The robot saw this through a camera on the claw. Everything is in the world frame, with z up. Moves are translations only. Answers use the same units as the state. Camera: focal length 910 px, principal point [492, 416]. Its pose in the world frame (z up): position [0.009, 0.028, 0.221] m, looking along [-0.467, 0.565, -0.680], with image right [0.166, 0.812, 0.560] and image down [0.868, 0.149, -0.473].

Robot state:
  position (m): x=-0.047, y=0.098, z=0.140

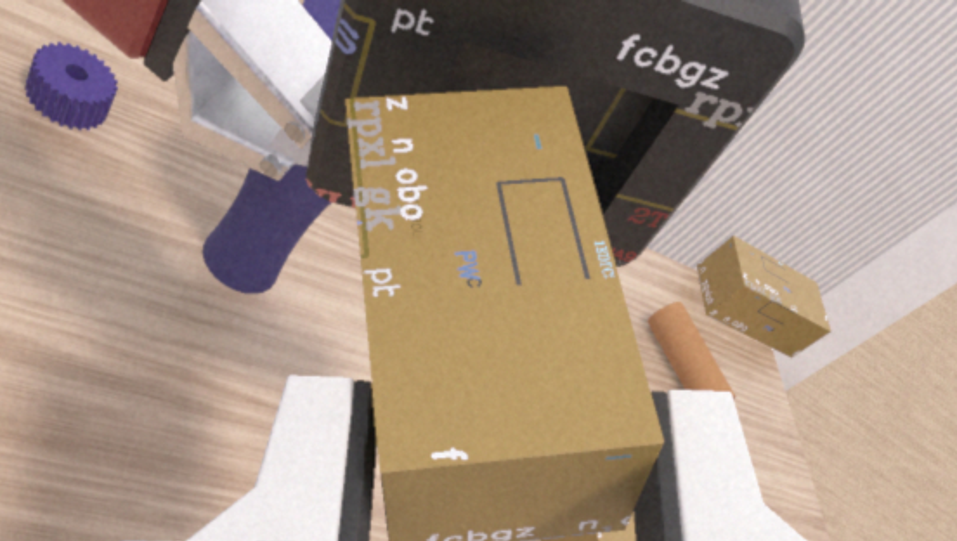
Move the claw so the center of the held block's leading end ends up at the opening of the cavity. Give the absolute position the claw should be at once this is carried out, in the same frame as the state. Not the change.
x=-0.055, y=0.115, z=0.144

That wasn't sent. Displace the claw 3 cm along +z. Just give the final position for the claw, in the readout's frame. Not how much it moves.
x=-0.047, y=0.098, z=0.170
